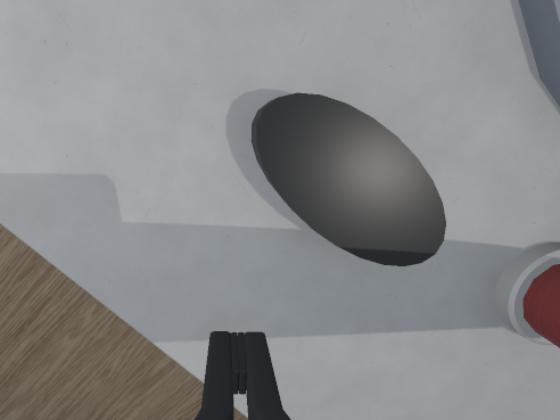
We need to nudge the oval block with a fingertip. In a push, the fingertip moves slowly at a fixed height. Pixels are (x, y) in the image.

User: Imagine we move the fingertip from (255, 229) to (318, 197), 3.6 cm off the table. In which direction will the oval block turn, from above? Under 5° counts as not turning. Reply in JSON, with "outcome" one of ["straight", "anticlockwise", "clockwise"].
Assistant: {"outcome": "straight"}
